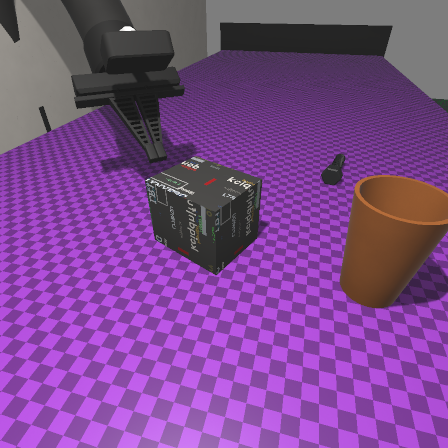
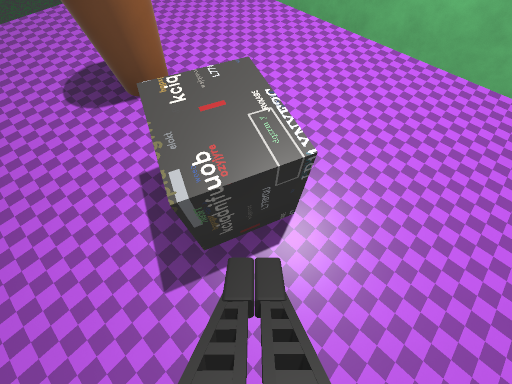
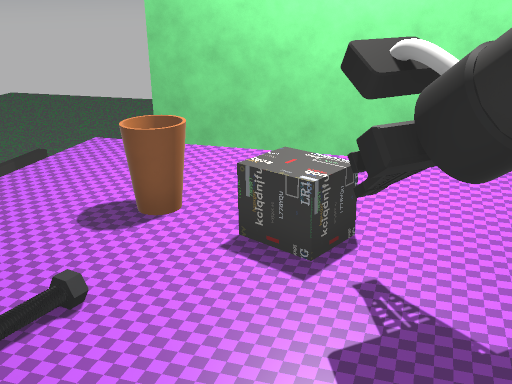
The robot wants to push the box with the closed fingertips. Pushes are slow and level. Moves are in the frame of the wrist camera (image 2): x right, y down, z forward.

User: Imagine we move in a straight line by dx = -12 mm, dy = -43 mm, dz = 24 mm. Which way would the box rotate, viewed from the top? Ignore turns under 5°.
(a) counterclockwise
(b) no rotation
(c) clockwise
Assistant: b

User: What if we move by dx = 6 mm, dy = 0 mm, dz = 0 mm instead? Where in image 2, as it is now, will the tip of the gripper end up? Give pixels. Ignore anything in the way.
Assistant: (269, 266)

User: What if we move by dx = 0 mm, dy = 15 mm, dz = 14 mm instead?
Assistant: (254, 288)

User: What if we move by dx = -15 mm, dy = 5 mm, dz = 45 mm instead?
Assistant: (229, 249)

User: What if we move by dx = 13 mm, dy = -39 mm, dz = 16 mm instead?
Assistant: (281, 171)

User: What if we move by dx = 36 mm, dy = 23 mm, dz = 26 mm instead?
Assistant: (324, 294)

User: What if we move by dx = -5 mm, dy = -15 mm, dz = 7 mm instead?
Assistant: (242, 227)

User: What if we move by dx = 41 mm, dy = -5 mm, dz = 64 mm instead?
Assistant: (315, 227)
